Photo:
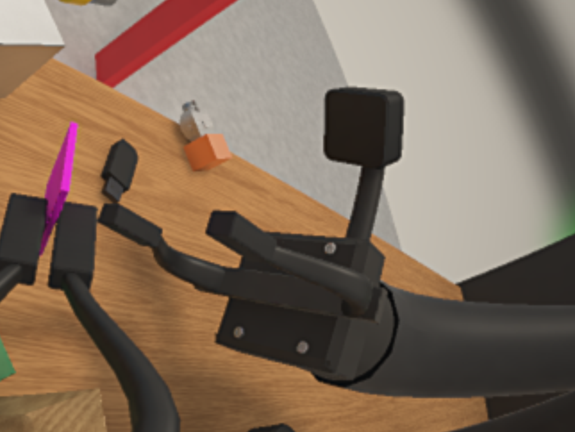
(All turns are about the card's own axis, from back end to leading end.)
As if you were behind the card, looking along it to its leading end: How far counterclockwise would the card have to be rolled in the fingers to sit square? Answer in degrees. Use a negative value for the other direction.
10
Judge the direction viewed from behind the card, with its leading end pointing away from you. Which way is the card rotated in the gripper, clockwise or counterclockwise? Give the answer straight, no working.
Clockwise
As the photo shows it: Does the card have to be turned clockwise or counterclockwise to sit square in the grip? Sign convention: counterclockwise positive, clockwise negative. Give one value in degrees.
10
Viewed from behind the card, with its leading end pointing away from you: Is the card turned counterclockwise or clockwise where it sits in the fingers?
Clockwise
